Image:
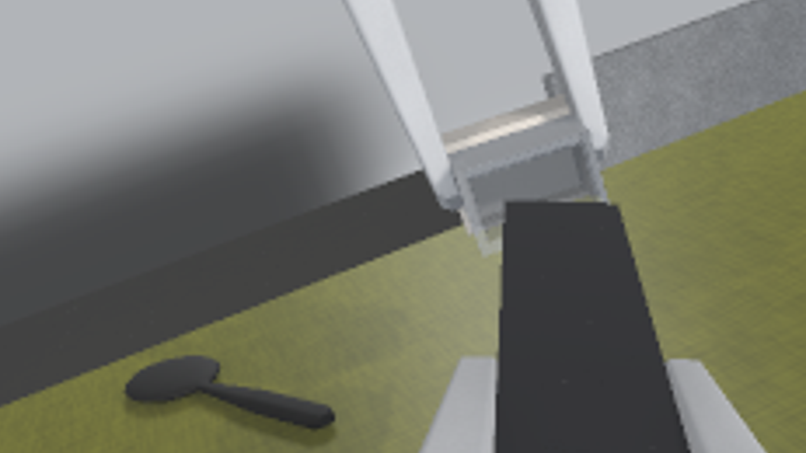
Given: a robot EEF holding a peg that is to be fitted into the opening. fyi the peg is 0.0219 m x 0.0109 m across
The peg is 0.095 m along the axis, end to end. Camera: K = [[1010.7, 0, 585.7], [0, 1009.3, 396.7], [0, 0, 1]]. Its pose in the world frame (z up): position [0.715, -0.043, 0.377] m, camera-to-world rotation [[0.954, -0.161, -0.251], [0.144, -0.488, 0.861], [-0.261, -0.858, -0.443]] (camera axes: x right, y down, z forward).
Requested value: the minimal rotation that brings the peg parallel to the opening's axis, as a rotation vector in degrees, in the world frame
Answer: [0, 0, 9]

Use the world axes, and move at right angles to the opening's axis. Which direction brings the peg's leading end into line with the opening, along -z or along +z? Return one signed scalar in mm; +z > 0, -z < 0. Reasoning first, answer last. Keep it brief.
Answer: Move right ≈ -1.4 mm, along [0.90, 0.34, -0.26]
Move down in the image ≈ -1.3 mm, along [-0.25, -0.07, -0.96]
z: -1.4 × -0.26 + -1.3 × -0.96 = 1.6 mm
Answer: +1.6

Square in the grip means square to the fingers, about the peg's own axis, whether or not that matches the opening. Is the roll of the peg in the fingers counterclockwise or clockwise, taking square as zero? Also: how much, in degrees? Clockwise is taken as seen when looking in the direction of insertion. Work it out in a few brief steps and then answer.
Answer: Across its tip, its midline runs from (503, 227) to (616, 230)
Square in the fingers, that would run from (503, 227) to (616, 230)
So it's rolled about 0°
Answer: 0°

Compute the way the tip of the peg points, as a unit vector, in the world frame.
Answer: [-0.20, 0.98, 0.03]

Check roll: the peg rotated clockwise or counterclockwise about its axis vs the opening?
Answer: clockwise

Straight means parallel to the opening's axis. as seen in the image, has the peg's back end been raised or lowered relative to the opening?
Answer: it's been lowered.

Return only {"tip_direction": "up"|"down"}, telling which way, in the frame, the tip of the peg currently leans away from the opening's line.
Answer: {"tip_direction": "up"}

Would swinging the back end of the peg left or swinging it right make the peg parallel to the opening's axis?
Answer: right

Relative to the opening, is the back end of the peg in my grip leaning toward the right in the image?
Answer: No

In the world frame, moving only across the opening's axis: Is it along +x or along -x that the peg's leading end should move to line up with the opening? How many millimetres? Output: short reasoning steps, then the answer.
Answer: Move right ≈ -1.4 mm, along [0.90, 0.34, -0.26]
Move down in the image ≈ -1.3 mm, along [-0.25, -0.07, -0.96]
x: -1.4 × 0.9 + -1.3 × -0.25 = -0.9 mm
Answer: -x, 0.9 mm

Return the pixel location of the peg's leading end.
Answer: (560, 228)

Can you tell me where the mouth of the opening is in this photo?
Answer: (535, 194)

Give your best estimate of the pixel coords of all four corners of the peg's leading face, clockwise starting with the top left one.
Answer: (504, 199), (618, 203), (614, 256), (503, 253)

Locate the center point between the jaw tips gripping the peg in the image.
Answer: (579, 388)

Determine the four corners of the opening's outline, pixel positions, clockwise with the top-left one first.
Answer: (469, 181), (581, 145), (598, 206), (489, 242)

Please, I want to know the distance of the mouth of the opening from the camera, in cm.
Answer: 22.0 cm

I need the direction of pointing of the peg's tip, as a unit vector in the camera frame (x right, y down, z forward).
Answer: [-0.06, -0.47, 0.88]

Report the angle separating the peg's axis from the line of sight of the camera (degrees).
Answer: 19°

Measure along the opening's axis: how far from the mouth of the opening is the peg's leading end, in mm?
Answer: Hard to tell from this far: roughly 17 to 40 mm. A closer look would settle it.

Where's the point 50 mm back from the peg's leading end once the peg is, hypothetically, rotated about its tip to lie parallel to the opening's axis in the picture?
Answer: (619, 320)

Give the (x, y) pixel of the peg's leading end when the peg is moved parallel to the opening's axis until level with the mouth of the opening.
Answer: (542, 200)
